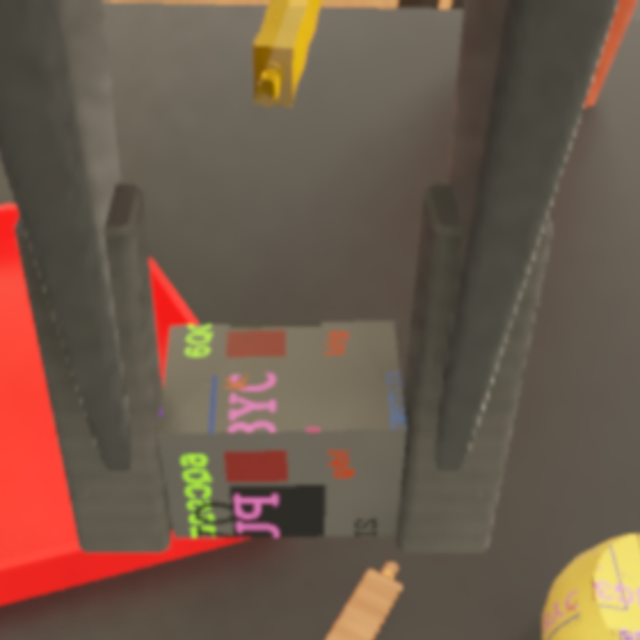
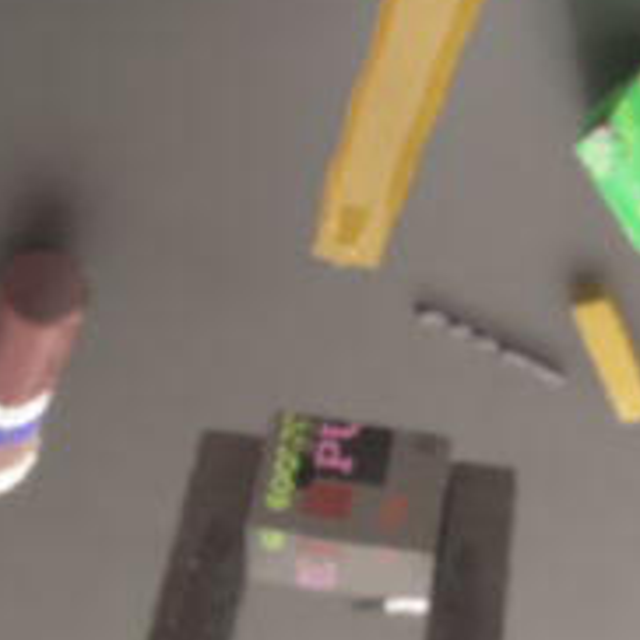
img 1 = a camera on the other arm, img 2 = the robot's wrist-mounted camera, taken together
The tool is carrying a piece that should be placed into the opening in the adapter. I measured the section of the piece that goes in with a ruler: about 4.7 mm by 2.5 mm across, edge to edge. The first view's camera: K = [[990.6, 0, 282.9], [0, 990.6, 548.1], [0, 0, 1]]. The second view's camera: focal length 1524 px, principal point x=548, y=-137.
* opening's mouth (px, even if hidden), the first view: x=227, y=383
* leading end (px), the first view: x=267, y=93
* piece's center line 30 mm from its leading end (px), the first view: x=294, y=11
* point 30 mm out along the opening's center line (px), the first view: x=234, y=239
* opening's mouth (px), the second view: x=304, y=469
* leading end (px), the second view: x=342, y=246
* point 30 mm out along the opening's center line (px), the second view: x=305, y=363
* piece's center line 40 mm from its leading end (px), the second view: x=424, y=13
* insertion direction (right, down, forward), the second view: [-0.12, 0.70, 0.70]
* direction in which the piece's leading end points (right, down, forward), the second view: [-0.27, 0.67, 0.70]
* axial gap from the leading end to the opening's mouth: 64.3 mm
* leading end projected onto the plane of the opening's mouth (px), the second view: x=330, y=503
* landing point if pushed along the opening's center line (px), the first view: x=262, y=355

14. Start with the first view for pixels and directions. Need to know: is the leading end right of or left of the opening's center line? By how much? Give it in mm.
right, 4.0 mm

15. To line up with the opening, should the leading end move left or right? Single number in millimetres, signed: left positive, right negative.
4.0

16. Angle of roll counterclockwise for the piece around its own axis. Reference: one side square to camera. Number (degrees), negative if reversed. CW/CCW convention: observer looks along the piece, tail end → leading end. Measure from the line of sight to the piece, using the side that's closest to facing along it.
-18

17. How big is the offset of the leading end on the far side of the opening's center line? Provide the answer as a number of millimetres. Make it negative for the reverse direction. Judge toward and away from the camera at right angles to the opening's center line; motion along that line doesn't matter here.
-4.3

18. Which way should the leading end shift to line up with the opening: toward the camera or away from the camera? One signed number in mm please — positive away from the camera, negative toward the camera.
4.3

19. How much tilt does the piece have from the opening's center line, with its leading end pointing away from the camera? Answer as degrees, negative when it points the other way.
1

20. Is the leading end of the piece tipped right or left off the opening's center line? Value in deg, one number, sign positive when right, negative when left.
-9

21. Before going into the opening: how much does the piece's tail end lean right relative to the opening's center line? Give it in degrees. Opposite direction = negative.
9
